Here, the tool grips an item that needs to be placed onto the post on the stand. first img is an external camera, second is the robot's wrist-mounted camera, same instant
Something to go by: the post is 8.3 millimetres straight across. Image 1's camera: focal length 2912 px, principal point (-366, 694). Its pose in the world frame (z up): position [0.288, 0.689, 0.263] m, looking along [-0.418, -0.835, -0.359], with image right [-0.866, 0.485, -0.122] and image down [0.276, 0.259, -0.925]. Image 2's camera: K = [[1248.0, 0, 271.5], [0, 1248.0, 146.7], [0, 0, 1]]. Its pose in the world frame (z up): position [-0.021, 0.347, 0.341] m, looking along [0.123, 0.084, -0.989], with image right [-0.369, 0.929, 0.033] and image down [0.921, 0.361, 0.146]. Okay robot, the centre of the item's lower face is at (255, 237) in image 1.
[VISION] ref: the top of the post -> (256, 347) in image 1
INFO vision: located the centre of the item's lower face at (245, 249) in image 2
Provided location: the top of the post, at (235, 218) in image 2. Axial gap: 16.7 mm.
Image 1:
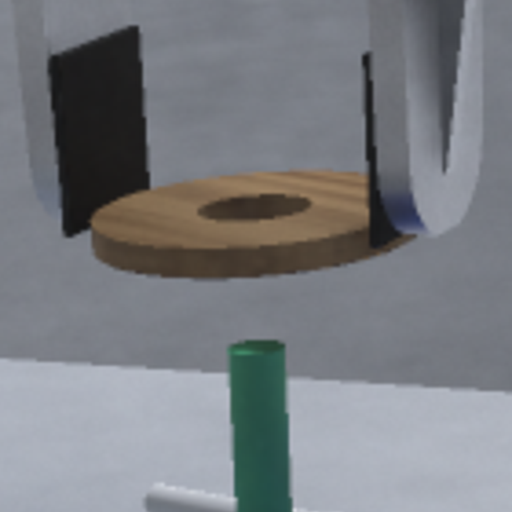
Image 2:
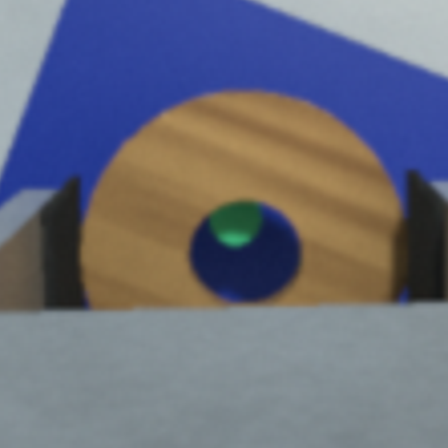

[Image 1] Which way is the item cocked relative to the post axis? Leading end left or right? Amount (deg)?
0 degrees
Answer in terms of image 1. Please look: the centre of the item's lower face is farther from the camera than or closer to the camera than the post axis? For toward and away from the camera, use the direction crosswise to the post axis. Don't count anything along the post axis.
Closer
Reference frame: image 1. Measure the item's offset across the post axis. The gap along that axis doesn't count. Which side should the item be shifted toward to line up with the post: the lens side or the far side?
the far side
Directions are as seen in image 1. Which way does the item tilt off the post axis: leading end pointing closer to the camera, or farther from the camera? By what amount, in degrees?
0 degrees
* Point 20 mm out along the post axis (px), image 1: (249, 213)
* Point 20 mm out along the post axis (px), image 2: (236, 246)
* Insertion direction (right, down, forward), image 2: [-0.03, -0.15, 0.99]
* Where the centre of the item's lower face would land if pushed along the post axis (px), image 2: (244, 225)
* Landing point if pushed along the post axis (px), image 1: (260, 349)
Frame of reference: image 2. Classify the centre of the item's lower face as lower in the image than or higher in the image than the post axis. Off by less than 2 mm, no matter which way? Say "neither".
neither
